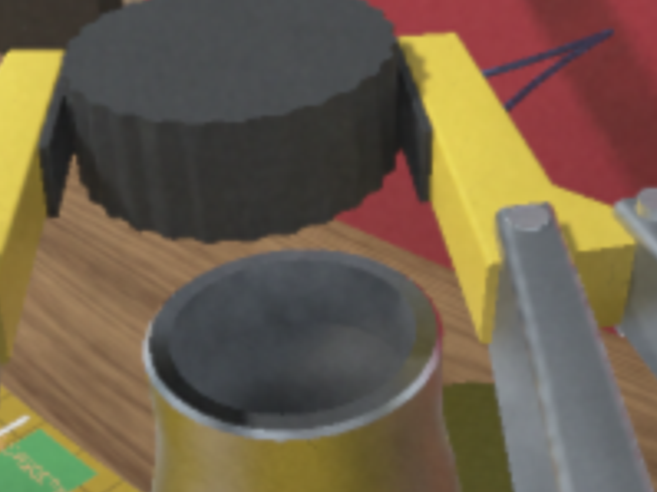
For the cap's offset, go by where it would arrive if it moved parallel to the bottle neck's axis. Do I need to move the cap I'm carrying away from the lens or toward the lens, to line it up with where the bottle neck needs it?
I need to move it toward the lens.
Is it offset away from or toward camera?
Away
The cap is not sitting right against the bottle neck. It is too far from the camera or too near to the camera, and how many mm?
Too far from the camera, by 20.2 mm.
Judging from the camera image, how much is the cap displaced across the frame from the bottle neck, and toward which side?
5.5 mm toward the left
